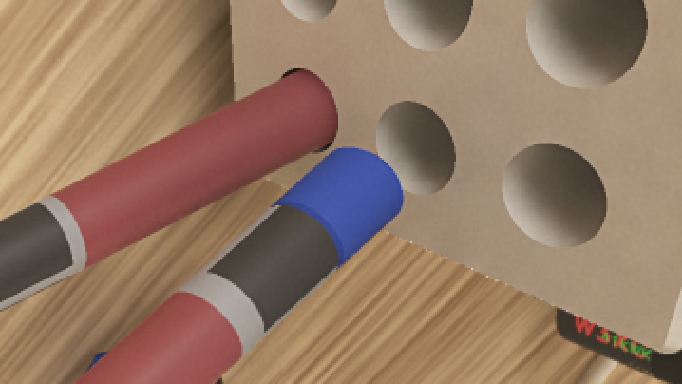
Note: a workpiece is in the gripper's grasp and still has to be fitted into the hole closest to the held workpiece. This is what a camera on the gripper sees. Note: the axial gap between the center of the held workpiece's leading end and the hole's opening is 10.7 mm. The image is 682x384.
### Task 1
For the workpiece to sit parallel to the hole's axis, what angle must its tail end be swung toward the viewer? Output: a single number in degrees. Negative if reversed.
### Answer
-1
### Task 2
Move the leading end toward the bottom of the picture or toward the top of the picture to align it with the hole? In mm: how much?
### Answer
1.0 mm up
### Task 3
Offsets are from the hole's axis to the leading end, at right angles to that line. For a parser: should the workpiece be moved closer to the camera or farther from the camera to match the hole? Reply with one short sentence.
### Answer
It should be moved farther from the camera.
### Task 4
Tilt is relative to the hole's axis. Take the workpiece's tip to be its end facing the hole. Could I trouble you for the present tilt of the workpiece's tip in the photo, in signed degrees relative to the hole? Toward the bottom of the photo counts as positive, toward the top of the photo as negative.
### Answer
-14°
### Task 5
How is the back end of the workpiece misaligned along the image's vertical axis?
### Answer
Tilted down
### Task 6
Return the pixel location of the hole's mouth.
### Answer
(414, 149)
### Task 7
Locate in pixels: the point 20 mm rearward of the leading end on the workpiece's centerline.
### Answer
(272, 266)
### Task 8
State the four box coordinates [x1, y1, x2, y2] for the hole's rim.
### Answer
[375, 101, 455, 195]
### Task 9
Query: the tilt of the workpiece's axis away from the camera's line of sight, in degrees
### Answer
53
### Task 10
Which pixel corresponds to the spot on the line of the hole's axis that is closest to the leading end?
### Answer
(355, 179)
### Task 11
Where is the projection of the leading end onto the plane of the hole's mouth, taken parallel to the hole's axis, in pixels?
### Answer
(425, 150)
